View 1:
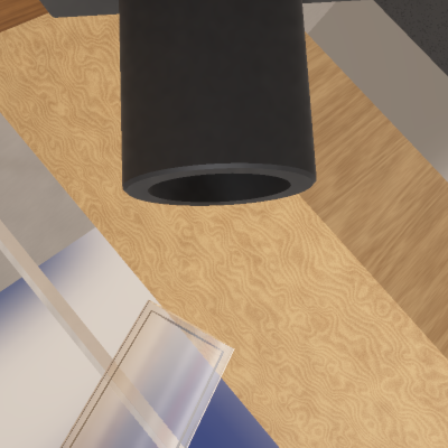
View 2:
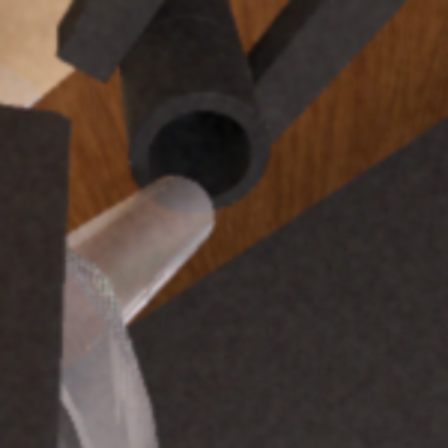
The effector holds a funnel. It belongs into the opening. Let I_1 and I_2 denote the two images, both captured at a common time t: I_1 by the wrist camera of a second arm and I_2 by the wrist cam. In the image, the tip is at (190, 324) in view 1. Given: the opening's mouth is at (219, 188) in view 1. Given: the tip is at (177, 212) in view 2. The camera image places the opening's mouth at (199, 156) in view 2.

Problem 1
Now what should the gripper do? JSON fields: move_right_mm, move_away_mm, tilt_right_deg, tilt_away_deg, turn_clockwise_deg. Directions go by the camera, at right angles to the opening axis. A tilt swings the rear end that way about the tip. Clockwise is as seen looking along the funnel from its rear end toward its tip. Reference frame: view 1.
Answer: {"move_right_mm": 3.7, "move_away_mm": -2.6, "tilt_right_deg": 31, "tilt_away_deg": -4, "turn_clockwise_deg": 0}
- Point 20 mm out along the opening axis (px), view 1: (228, 382)
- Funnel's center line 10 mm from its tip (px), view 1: (145, 409)
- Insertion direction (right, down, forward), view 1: [-0.03, -0.96, 0.28]
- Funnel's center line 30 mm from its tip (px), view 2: (80, 292)
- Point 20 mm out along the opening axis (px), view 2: (215, 236)
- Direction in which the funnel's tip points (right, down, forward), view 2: [0.44, -0.35, 0.83]
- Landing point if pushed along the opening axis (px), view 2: (169, 158)
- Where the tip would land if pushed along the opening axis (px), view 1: (185, 194)
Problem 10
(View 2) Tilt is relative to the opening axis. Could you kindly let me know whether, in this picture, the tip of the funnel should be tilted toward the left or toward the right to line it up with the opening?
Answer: The tip should be tilted toward the left.
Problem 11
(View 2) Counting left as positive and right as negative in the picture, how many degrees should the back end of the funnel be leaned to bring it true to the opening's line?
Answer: -24°
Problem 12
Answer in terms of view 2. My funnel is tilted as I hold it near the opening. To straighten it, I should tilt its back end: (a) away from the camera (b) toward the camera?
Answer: a
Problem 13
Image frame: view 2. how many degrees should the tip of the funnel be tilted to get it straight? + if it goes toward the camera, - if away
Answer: +20°
